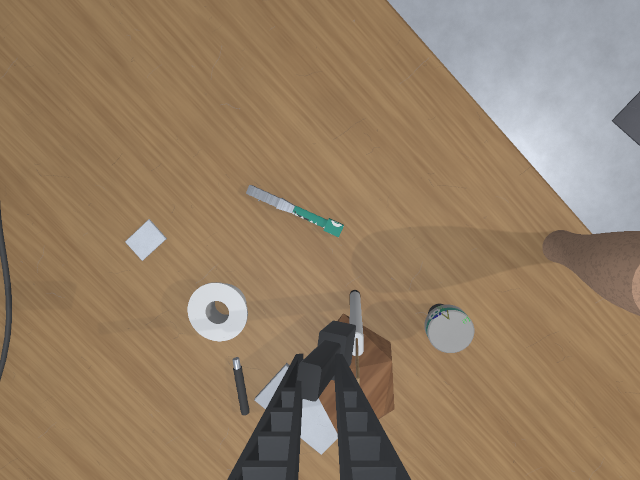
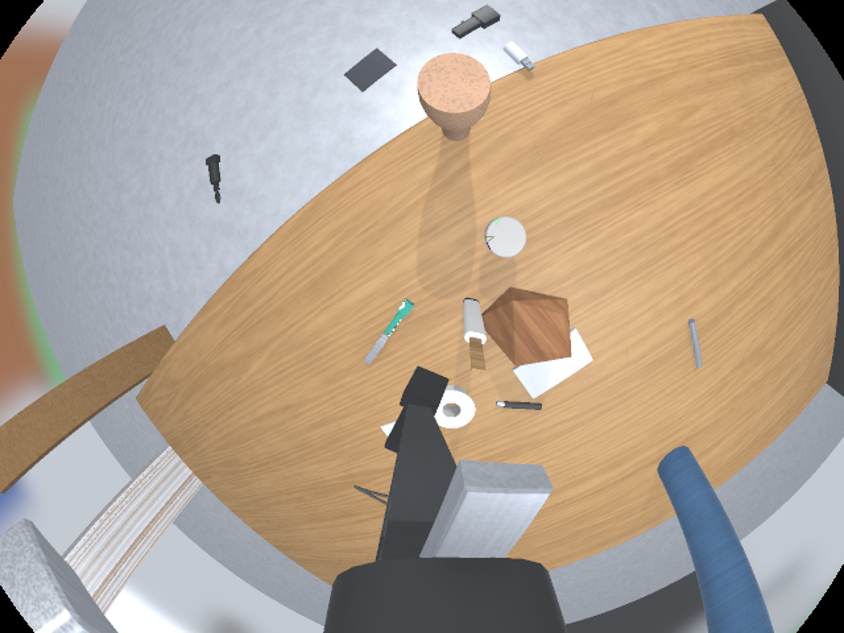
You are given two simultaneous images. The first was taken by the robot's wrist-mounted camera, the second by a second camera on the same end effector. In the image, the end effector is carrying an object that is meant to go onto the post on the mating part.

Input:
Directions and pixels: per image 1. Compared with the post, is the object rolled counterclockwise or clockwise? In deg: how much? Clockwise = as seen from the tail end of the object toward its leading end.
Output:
Clockwise, 7°
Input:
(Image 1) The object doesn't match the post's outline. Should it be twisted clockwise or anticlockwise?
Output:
anticlockwise
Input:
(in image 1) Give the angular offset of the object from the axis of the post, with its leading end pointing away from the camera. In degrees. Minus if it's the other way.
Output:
9
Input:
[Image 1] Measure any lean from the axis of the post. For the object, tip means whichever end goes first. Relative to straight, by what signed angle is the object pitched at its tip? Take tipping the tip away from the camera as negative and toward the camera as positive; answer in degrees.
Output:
-9°
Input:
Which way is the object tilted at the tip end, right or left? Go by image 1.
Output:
Right
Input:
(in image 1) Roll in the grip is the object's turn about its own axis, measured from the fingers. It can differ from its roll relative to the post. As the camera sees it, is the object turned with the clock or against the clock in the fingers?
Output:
with
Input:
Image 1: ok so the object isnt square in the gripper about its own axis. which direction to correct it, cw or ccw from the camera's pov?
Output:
ccw
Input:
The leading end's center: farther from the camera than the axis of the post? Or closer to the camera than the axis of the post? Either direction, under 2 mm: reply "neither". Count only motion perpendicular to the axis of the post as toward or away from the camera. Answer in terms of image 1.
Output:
Closer
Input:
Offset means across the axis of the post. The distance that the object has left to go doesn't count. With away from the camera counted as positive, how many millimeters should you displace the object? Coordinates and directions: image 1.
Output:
27 mm
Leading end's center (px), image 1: [341, 342]
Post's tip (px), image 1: [358, 386]
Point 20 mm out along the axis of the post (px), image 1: [359, 410]
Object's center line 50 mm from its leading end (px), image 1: [310, 379]
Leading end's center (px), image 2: [430, 379]
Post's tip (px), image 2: [478, 371]
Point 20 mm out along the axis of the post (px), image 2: [480, 389]
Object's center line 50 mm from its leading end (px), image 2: [399, 445]
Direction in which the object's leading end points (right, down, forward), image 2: [0.32, -0.48, 0.82]
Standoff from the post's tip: 6 mm
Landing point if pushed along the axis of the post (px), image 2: [431, 373]
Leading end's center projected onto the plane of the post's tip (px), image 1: [341, 337]
